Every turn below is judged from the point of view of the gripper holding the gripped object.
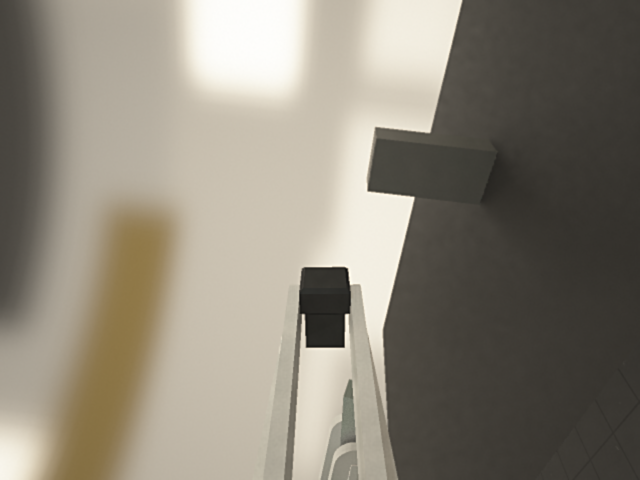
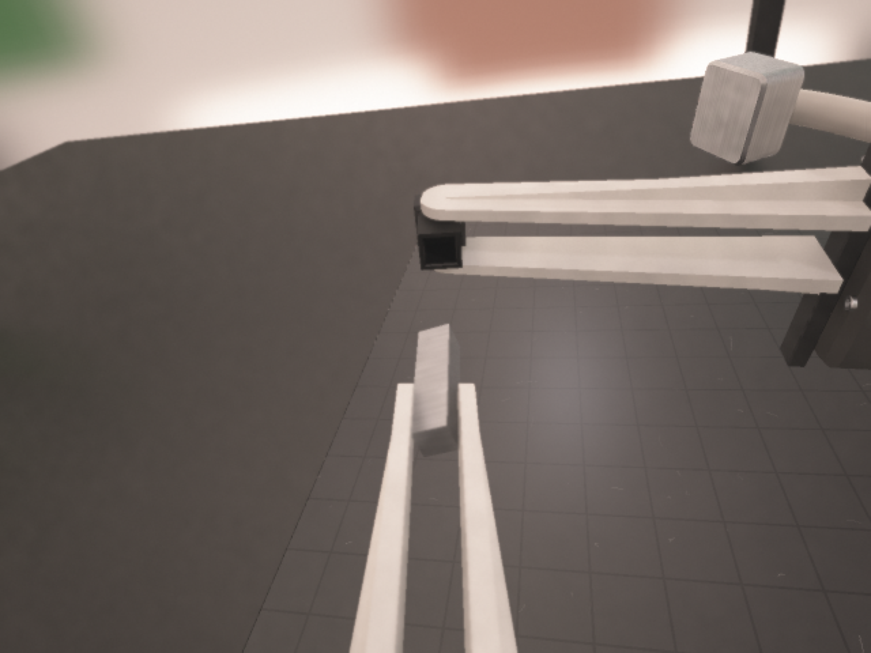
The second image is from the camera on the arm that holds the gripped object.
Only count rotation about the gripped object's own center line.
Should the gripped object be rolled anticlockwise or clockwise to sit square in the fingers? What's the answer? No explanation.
Clockwise
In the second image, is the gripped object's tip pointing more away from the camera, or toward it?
Away
